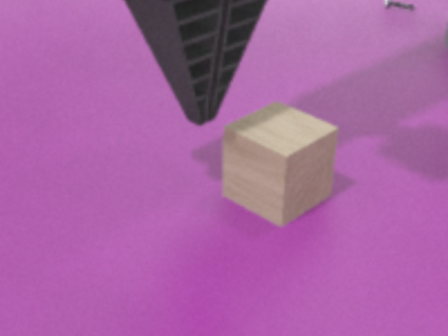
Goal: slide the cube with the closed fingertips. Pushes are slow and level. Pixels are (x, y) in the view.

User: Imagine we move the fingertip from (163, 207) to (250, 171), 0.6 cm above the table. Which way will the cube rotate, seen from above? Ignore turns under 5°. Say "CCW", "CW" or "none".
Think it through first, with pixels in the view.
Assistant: In the view, it goes mostly right.
The center of mass is at (279, 162). Projected to the push's height, it's at (277, 183).
The push's line passes above the center of mass.
Pushing right, above the center of mass, turns it clockwise.
Answer: CW
